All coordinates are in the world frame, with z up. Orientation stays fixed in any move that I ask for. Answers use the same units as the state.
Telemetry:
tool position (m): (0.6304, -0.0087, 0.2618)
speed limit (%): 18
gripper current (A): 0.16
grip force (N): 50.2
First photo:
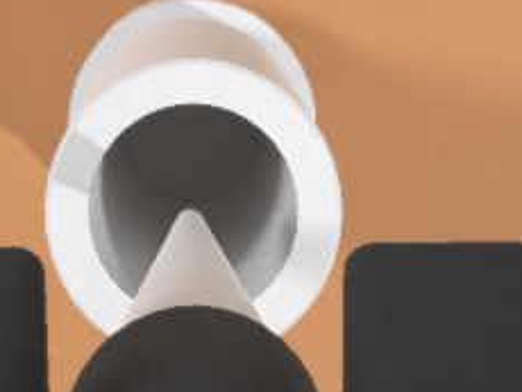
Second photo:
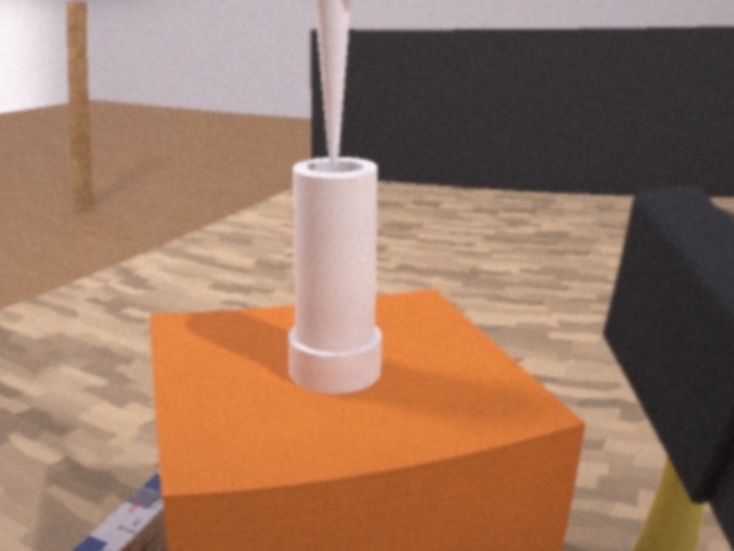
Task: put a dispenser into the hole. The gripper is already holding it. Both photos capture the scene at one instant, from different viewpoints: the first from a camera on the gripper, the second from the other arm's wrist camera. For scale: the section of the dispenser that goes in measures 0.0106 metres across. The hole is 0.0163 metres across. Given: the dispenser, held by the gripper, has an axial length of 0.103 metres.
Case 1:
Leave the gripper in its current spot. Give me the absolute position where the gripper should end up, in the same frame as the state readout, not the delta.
(0.6304, -0.0087, 0.2618)
